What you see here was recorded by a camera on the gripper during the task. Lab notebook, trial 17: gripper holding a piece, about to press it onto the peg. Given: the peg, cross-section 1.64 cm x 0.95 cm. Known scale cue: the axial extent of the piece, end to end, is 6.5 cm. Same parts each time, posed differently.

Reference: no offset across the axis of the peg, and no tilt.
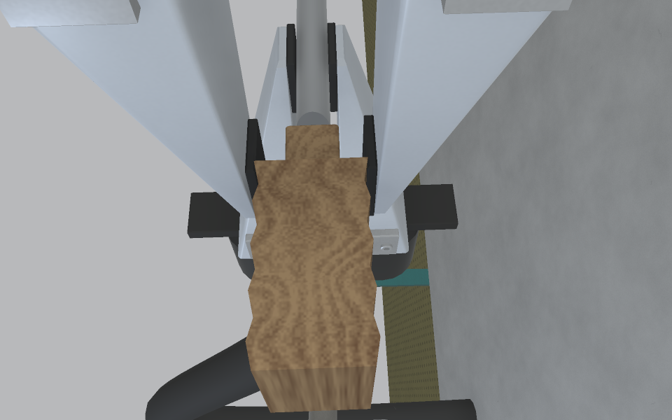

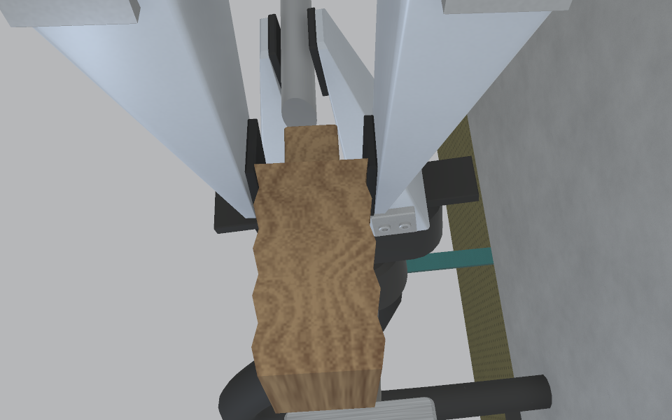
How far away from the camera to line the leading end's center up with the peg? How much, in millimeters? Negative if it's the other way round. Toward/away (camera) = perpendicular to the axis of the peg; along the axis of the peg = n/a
0.6

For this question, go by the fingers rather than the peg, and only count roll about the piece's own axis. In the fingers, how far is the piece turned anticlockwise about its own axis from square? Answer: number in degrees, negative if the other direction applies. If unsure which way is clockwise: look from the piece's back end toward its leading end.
0.0

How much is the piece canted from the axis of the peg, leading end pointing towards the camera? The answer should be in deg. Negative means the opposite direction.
0.6

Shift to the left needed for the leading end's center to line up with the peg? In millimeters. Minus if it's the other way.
3.3

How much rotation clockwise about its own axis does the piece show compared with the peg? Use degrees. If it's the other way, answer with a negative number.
8.4
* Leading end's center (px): [312, 148]
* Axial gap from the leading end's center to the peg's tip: 11.3 mm

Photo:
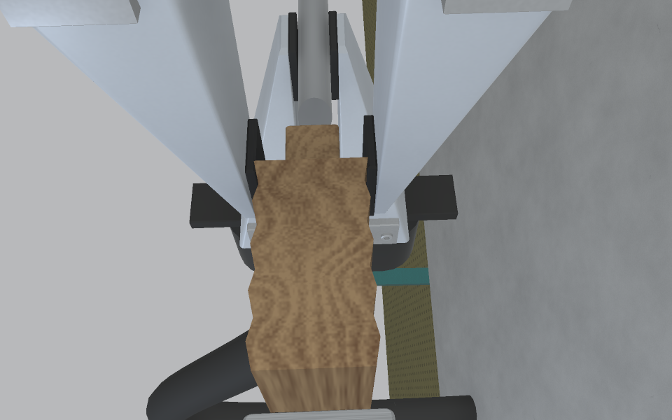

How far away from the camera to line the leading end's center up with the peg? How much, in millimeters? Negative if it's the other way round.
-0.2

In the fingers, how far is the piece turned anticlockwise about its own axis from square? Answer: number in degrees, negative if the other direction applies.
0.0

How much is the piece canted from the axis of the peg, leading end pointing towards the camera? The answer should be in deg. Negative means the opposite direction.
0.0

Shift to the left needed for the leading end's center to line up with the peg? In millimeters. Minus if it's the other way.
-0.5

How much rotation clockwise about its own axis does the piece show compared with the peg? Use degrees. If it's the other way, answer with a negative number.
0.0
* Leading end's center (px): [313, 148]
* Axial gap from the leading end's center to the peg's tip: 10.6 mm

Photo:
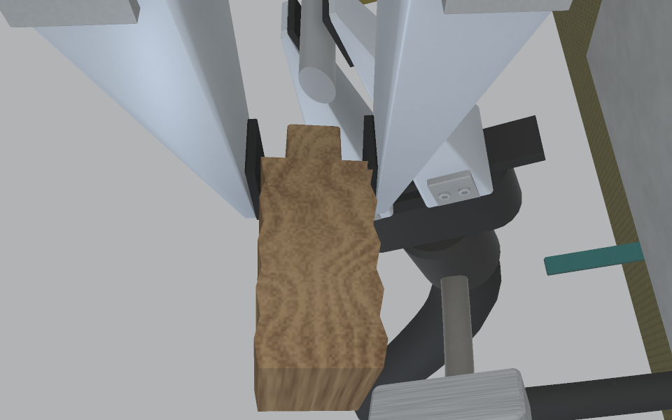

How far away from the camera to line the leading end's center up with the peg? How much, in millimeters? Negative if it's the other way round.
2.8

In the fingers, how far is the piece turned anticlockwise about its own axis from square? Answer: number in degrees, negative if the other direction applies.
-7.3

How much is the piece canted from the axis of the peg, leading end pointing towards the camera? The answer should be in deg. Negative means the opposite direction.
0.9

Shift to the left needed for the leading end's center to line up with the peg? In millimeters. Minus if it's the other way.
-1.4

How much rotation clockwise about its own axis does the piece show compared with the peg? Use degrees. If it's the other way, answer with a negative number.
30.3
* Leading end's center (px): [311, 148]
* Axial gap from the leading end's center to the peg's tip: 25.5 mm
